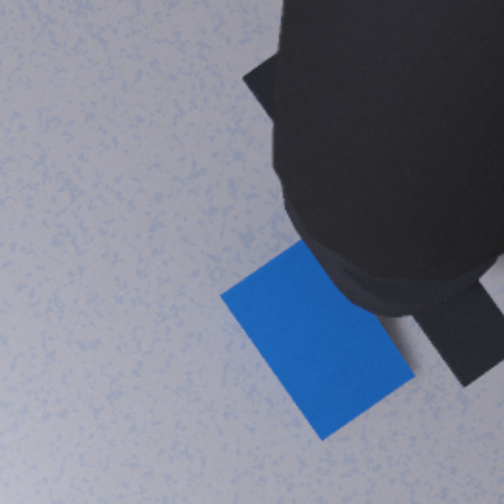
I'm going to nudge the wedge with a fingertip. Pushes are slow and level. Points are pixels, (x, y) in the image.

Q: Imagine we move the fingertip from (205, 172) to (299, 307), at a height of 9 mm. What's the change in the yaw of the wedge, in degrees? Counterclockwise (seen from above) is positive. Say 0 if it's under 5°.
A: 0
